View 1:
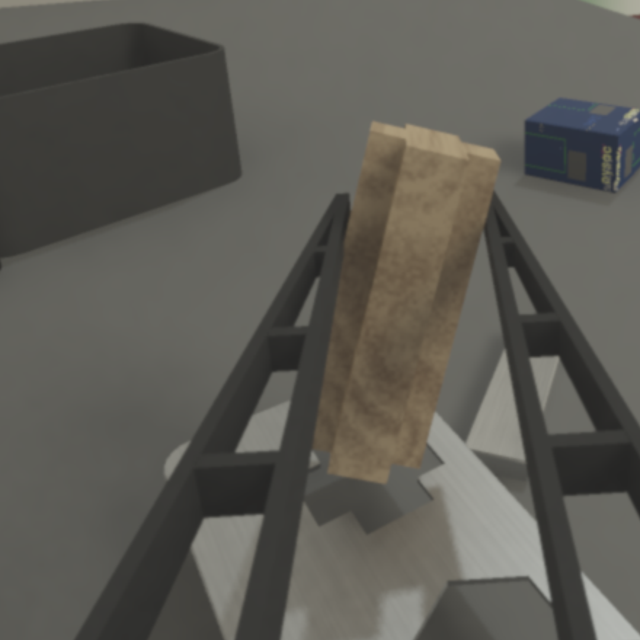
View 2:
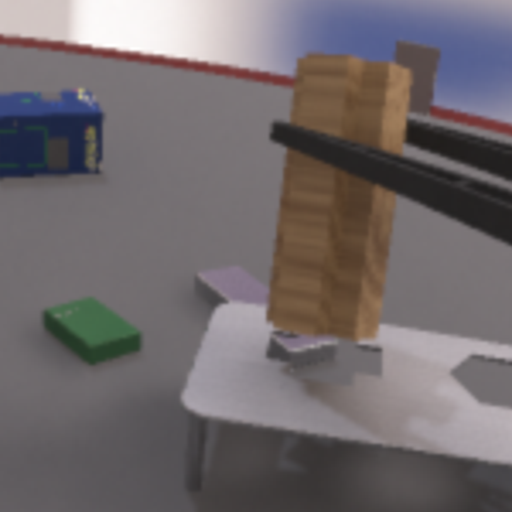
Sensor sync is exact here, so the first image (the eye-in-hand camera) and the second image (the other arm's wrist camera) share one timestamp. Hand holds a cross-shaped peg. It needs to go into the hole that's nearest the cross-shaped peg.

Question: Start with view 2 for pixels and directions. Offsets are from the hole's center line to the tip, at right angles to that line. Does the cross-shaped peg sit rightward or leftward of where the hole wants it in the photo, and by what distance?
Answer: Leftward, 2 mm

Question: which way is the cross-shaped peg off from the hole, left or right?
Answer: left

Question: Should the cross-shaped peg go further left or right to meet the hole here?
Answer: right

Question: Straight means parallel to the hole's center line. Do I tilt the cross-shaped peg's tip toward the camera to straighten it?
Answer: No.

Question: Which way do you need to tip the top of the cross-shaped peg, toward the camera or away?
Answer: toward
